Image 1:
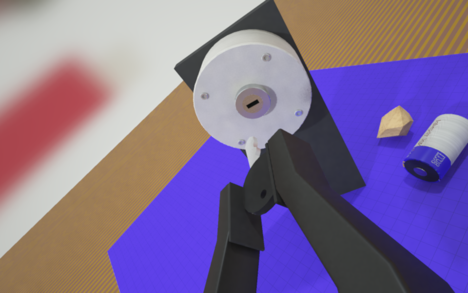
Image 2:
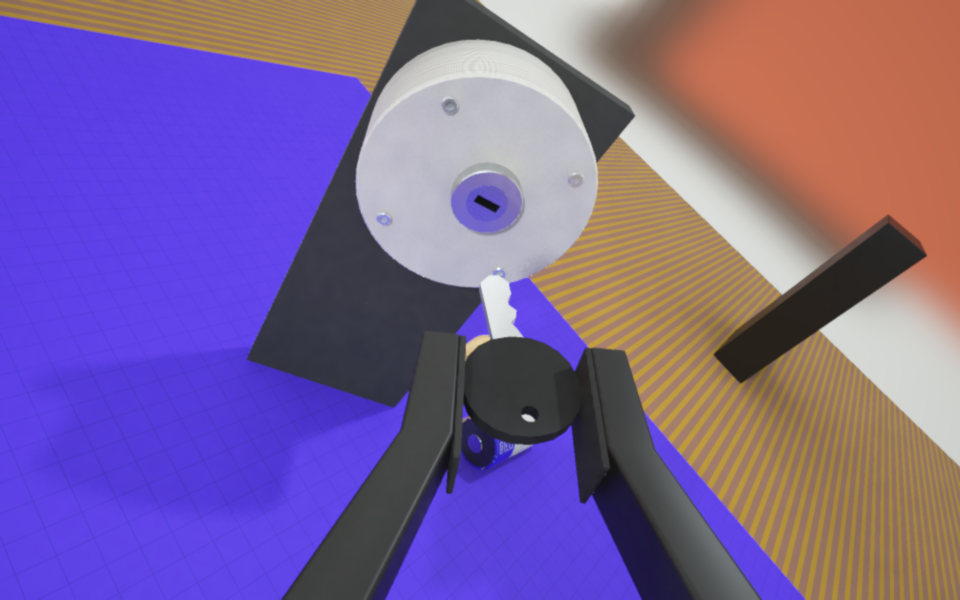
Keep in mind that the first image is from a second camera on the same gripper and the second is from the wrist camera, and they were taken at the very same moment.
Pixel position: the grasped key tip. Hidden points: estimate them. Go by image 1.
[250, 139]
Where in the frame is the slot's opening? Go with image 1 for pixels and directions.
[252, 104]
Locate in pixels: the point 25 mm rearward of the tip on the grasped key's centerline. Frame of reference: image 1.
[258, 166]
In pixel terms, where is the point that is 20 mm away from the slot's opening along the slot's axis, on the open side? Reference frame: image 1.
[253, 119]
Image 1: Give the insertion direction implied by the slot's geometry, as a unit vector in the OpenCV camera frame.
[0.02, -0.61, 0.79]
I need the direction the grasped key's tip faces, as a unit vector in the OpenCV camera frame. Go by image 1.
[-0.10, -0.54, 0.84]
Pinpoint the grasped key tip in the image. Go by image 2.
[493, 278]
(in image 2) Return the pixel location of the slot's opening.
[486, 203]
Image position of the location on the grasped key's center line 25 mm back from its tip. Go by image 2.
[510, 349]
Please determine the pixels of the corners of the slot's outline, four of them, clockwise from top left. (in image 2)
[478, 194], [500, 206], [495, 212], [473, 201]
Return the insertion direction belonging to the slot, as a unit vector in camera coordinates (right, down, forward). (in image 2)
[-0.03, -0.67, 0.74]
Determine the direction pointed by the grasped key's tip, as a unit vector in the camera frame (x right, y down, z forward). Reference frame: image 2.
[-0.16, -0.72, 0.68]
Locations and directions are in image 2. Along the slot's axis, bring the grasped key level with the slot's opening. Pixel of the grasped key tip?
[487, 195]
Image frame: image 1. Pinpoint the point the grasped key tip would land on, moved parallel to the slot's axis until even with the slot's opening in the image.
[248, 102]
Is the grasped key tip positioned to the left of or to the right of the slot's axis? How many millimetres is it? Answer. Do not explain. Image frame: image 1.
3 mm left
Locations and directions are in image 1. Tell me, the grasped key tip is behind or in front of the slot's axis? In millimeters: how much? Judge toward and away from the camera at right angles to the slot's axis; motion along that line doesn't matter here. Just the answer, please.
2 mm in front
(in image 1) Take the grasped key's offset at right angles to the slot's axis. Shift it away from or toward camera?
Away
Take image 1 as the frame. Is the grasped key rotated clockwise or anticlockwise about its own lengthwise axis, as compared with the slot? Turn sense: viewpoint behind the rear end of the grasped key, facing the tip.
Anticlockwise
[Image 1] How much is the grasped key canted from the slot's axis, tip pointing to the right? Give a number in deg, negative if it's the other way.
-8
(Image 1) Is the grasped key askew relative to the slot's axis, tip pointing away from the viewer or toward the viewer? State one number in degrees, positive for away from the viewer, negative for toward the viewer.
+5
